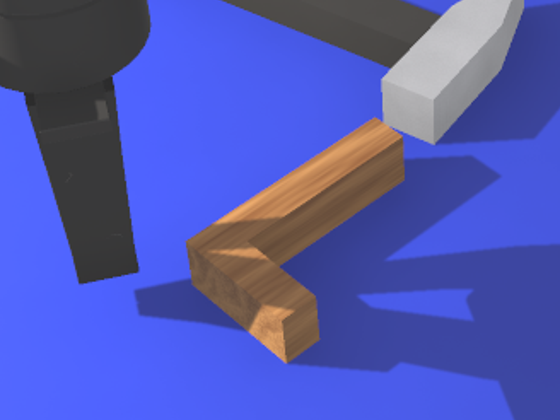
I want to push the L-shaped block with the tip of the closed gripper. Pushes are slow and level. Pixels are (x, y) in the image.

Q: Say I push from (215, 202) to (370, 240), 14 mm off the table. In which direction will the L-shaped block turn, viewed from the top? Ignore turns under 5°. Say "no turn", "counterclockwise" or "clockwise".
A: clockwise
